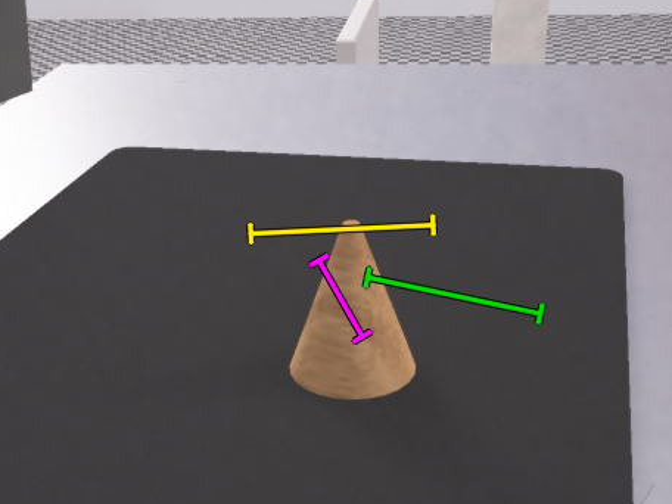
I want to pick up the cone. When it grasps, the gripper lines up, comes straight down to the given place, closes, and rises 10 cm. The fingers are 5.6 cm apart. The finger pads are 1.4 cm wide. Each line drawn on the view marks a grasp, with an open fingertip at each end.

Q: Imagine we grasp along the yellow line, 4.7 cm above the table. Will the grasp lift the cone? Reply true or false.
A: true
